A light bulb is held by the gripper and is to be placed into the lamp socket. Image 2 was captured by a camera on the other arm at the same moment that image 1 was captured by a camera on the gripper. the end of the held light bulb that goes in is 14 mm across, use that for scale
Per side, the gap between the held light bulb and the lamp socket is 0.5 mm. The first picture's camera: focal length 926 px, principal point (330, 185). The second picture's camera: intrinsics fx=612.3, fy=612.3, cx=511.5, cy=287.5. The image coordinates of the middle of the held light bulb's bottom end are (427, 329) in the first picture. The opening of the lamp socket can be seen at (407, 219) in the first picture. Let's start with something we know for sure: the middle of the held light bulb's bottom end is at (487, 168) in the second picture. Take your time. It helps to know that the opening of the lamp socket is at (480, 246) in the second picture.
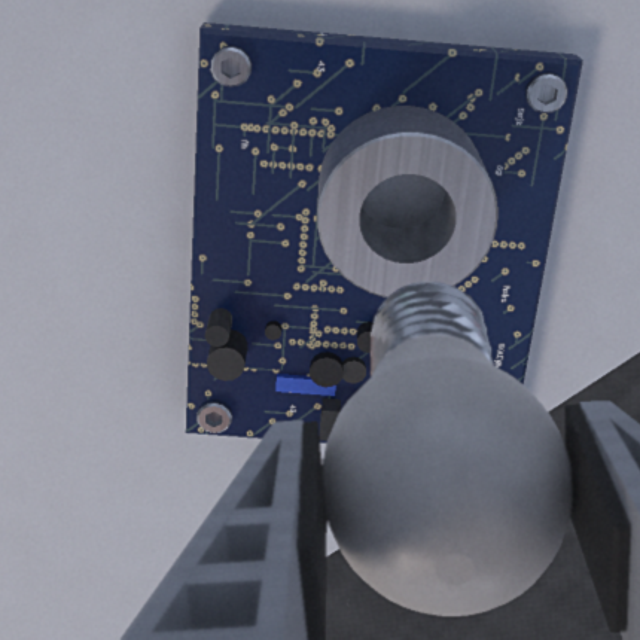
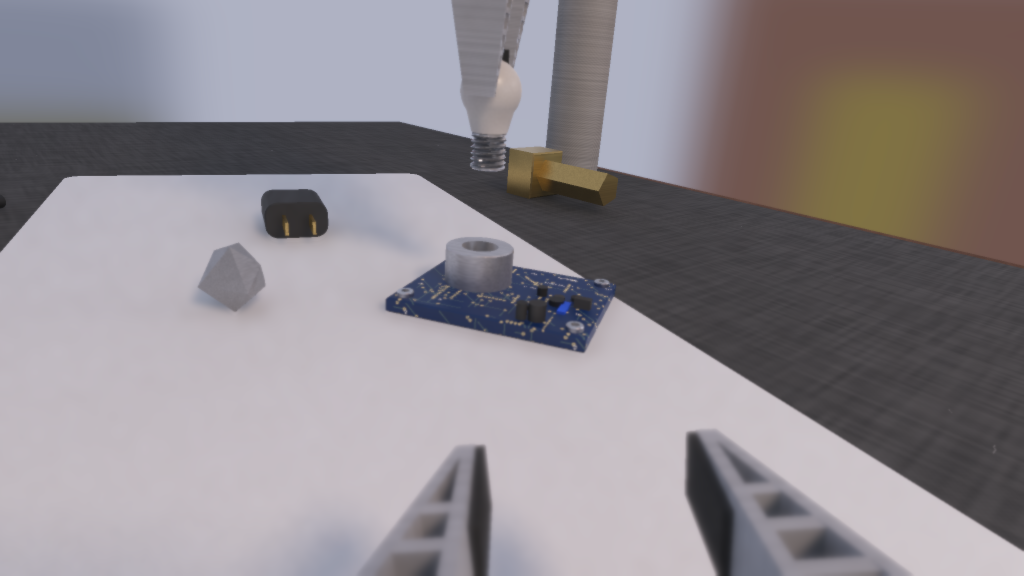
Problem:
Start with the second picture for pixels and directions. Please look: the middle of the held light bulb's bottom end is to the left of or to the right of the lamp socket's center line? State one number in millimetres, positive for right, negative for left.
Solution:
1.1
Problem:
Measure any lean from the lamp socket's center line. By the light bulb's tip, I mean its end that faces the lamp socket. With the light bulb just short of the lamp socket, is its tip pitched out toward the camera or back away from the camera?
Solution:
Back away from the camera
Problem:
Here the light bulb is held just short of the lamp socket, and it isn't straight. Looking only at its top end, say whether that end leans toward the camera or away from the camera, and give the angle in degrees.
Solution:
Toward the camera, 1.9°
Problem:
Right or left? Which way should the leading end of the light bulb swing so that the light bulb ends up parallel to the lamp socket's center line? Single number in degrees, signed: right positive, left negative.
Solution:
-1.2
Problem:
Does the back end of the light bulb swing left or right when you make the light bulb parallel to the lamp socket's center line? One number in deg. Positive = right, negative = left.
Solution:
1.2
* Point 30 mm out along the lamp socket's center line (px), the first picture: (425, 313)
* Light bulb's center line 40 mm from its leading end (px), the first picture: (454, 567)
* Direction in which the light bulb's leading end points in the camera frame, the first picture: [0.04, -0.34, 0.94]
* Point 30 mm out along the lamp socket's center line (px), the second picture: (484, 173)
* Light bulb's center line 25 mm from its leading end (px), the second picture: (490, 101)
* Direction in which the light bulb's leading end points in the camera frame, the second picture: [-0.06, 0.92, 0.38]
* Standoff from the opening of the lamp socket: 32.1 mm
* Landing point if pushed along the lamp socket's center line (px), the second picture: (482, 246)
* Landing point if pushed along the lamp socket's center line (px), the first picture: (408, 226)
